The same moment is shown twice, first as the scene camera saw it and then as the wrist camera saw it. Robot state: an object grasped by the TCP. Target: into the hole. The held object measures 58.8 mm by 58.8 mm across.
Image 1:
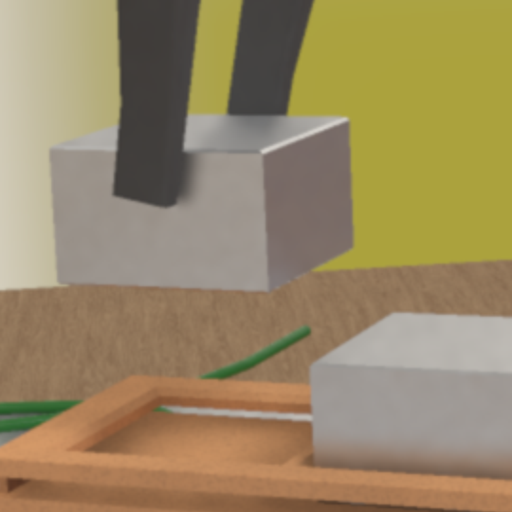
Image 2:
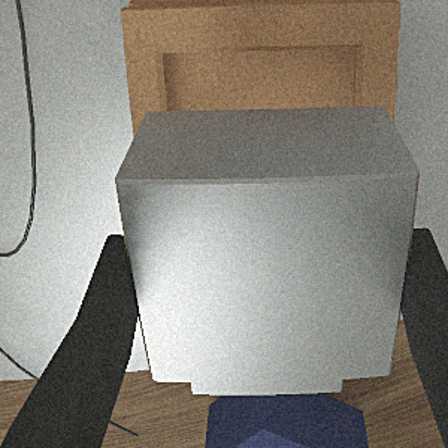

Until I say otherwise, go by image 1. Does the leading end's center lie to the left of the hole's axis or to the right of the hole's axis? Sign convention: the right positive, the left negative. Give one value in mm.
0.7

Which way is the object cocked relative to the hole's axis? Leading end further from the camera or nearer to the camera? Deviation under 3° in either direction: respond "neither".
neither

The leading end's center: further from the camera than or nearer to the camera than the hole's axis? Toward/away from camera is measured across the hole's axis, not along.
Further
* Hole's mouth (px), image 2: (261, 142)
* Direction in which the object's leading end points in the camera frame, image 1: [0.04, 0.98, 0.21]
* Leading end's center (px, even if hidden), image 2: (267, 209)
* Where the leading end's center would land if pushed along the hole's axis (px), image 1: (217, 421)
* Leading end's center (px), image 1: (209, 266)
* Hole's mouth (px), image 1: (215, 423)
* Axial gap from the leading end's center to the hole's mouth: 42.1 mm
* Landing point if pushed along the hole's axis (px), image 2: (266, 142)
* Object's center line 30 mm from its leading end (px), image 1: (203, 153)
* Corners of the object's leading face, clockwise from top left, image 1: (61, 284), (157, 242), (350, 250), (267, 293)
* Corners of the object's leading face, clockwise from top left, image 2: (150, 112), (380, 107), (366, 285), (171, 290)

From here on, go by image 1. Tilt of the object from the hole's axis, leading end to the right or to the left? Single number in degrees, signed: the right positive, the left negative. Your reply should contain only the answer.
-0.4

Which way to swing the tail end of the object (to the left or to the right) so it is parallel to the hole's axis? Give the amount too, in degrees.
Left, 0.4°
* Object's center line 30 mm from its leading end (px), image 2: (269, 280)

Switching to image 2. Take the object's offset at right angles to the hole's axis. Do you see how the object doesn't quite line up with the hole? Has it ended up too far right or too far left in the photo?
It's ended up too far right.

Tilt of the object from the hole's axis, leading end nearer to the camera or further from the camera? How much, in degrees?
Nearer, 0.3°
